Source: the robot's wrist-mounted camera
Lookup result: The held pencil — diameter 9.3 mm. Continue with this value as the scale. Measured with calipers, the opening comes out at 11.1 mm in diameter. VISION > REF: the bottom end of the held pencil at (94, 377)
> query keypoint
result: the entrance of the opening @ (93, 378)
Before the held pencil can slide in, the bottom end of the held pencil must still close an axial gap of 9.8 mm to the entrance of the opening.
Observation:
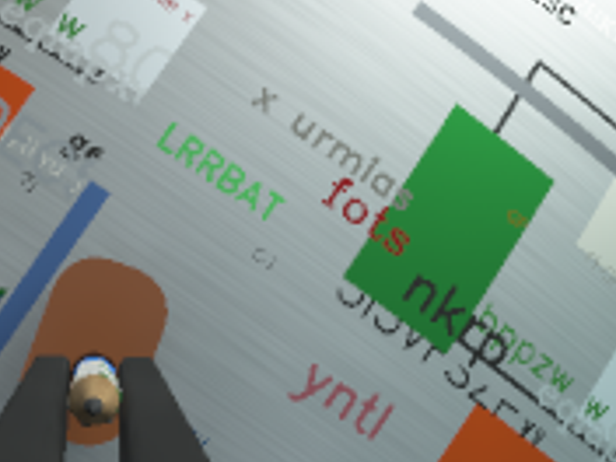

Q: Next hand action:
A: Move the held pencil 1 mm toward the bottom of the picture. Then slide it straight in.
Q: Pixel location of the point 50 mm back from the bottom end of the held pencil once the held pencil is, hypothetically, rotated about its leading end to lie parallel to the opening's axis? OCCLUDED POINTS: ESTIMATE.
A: (94, 390)
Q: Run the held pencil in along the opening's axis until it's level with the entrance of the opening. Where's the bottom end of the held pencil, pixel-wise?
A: (94, 375)
